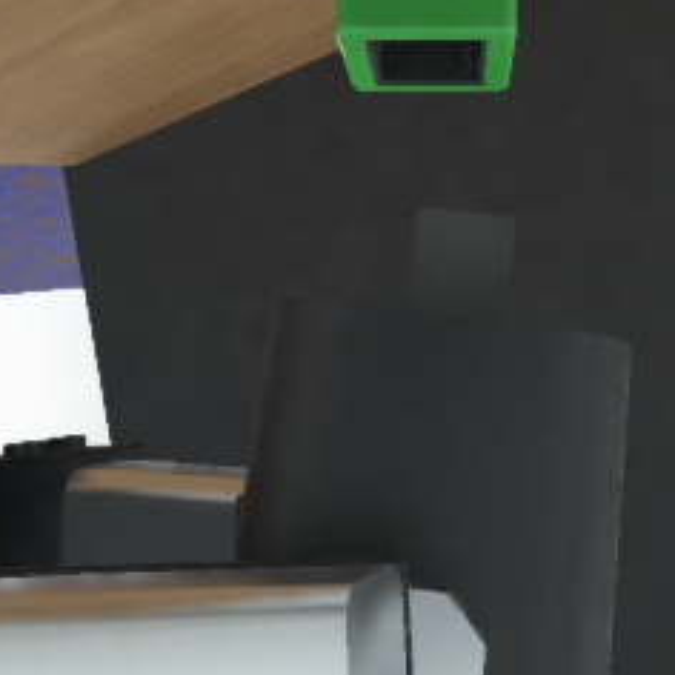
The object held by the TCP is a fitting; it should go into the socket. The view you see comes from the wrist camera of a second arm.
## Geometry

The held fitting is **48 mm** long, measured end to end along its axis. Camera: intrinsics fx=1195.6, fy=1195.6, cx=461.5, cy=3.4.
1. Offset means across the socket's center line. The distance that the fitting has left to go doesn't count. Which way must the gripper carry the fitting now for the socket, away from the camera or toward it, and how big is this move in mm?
Toward the camera, 9.2 mm.
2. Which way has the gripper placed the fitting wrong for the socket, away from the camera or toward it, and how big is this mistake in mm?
Away from the camera, 9.2 mm.
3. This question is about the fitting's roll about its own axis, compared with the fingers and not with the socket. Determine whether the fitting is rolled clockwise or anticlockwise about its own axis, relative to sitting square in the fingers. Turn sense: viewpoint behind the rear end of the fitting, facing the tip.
Clockwise
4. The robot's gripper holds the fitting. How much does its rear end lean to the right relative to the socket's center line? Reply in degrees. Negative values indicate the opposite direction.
-7
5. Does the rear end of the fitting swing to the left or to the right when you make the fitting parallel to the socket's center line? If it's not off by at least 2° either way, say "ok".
Right
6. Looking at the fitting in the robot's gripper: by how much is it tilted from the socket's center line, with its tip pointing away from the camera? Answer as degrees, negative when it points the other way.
+3
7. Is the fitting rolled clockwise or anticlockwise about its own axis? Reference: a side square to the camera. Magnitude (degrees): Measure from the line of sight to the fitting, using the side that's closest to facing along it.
1° anticlockwise
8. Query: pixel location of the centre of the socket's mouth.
[428, 64]
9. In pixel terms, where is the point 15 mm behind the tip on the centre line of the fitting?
[443, 422]
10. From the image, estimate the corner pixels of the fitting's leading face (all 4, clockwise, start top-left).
[421, 206], [513, 218], [507, 243], [425, 233]
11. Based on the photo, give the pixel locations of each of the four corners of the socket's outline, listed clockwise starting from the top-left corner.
[370, 42], [481, 42], [478, 84], [381, 84]
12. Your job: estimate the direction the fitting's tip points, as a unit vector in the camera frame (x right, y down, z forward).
[0.12, -0.92, 0.36]
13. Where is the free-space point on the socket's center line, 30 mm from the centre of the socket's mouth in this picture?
[424, 489]
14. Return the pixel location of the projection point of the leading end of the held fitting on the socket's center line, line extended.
[426, 208]
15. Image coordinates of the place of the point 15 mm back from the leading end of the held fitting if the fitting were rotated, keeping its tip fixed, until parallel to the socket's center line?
[467, 423]
